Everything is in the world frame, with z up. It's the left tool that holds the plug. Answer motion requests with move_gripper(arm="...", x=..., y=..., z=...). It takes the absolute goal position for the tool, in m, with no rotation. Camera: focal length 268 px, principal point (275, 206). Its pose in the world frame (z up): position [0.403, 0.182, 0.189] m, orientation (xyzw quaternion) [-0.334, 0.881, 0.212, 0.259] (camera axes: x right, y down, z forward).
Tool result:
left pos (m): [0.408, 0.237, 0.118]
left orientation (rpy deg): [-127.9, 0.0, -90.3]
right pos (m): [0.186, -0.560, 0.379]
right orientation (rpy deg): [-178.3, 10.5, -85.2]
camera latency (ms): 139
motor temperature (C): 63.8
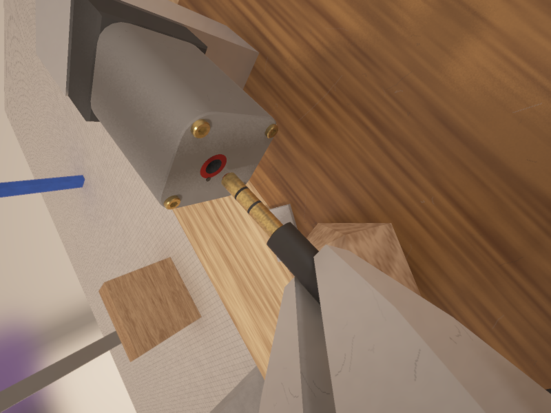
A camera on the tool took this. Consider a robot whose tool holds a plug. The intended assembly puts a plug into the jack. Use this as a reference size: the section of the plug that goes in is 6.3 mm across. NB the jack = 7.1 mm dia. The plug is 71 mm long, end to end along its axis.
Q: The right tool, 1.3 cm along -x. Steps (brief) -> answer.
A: Now at [0.186, -0.560, 0.379]
Move by [-0.013, 0.000, 0.000]
x: 0.186 - 0.013 = 0.173
y: -0.560 + 0.000 = -0.560
z: 0.379 + 0.000 = 0.379
Final answer: move_gripper(arm="right", x=0.173, y=-0.560, z=0.379)
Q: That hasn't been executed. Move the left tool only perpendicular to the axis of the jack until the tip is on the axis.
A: move_gripper(arm="left", x=0.408, y=0.237, z=0.120)
